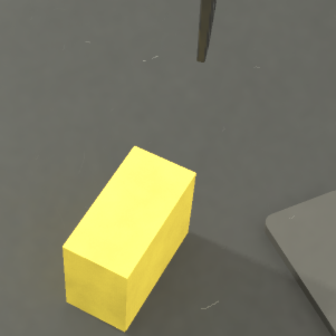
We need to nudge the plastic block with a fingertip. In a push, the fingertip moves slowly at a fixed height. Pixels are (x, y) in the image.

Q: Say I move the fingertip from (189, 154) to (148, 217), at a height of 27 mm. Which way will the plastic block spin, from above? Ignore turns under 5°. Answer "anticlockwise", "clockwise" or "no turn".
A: no turn
